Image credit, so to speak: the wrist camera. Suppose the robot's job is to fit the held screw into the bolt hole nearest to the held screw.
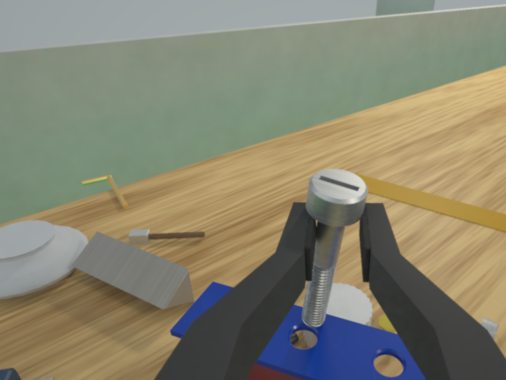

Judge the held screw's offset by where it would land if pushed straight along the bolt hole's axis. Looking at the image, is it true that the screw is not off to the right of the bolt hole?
No
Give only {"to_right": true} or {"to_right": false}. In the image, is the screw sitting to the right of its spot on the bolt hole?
{"to_right": true}
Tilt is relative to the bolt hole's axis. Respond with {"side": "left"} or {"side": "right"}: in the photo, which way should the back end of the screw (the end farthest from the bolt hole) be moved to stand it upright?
{"side": "left"}
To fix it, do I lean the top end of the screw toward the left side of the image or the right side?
Left side
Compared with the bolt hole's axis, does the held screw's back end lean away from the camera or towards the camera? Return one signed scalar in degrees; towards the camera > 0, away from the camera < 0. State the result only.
6
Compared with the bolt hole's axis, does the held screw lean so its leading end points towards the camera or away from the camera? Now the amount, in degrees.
Away, 6°
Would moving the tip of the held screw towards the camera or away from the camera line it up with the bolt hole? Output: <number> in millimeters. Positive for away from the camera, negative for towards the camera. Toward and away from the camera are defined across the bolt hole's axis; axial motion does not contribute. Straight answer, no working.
-8
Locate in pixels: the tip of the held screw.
x=313, y=318
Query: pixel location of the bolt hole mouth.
x=303, y=336
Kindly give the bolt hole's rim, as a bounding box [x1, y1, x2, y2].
[289, 325, 317, 347]
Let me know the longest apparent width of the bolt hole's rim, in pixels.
28 px
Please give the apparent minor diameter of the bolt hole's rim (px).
22 px
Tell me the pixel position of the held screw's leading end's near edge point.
x=312, y=327
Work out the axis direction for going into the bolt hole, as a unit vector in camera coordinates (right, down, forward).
[-0.03, 0.85, 0.53]
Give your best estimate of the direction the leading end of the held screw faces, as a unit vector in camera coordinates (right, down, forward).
[-0.13, 0.78, 0.61]
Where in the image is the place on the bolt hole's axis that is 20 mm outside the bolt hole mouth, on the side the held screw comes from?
x=304, y=300
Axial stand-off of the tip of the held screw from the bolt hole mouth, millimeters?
2 mm
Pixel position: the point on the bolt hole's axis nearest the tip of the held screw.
x=303, y=333
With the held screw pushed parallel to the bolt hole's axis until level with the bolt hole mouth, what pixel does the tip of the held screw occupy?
x=313, y=320
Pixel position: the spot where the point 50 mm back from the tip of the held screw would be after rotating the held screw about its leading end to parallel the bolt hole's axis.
x=316, y=218
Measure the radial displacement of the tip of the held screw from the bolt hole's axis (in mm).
9 mm
